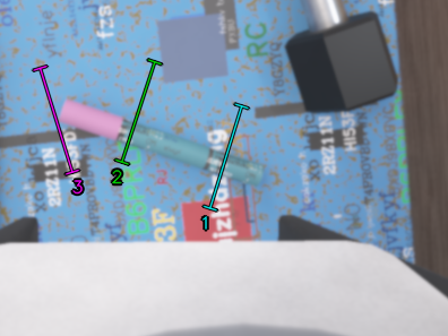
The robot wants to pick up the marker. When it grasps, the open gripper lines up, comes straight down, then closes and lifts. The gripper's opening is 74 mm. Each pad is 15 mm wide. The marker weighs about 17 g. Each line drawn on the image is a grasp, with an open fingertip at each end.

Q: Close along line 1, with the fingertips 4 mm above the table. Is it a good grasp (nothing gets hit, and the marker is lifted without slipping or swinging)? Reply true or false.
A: true
